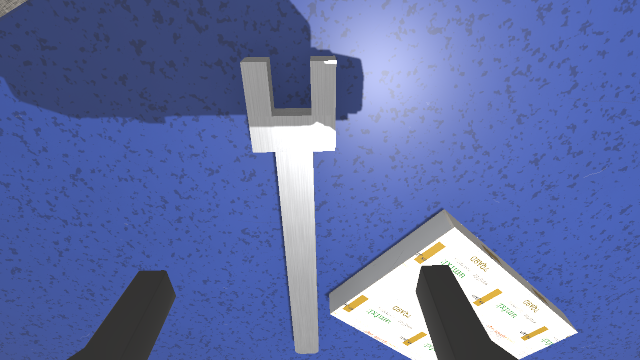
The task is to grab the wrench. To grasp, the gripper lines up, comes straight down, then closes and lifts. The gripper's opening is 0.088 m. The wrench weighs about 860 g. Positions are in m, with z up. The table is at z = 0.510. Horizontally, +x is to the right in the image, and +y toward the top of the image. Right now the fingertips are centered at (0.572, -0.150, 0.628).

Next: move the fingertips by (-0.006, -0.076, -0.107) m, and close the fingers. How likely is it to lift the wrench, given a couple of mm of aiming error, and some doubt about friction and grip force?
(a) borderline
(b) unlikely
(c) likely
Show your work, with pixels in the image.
Open fingertips: (242, 238) and (356, 236)
Their height above the table: 0.011 m
Way in: clear.
The fingers overlap it by 0.003 m from their tips.
Width at the pads: 0.023 m
Once gripped, the pads press on it head-on.
Weight: about 860 g
Center of mass: (300, 233), 0.000 m horizontally from the middle of where it's gripped
The pads can hold that.
Answer: c

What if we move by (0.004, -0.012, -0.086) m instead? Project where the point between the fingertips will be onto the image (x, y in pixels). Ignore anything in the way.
(310, 181)
